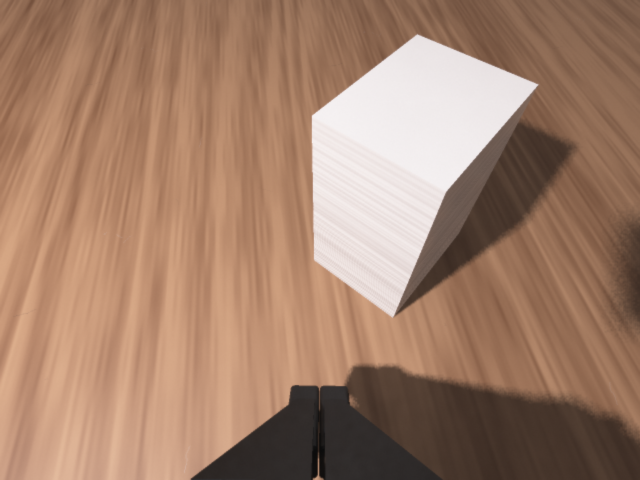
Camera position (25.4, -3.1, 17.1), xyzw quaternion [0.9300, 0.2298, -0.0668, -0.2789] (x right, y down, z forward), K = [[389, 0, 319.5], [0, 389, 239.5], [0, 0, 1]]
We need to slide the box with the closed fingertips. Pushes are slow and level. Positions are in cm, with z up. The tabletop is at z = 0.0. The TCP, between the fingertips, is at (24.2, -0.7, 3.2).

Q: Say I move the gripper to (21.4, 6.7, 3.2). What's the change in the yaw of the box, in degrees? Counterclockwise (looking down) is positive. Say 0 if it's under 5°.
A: -22

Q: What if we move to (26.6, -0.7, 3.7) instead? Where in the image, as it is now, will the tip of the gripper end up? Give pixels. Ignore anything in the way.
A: (388, 432)

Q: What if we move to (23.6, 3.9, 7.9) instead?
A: (372, 211)

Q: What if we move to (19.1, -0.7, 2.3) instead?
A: (204, 339)

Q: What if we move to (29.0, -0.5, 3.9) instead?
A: (467, 467)

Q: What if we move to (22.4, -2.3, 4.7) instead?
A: (240, 406)
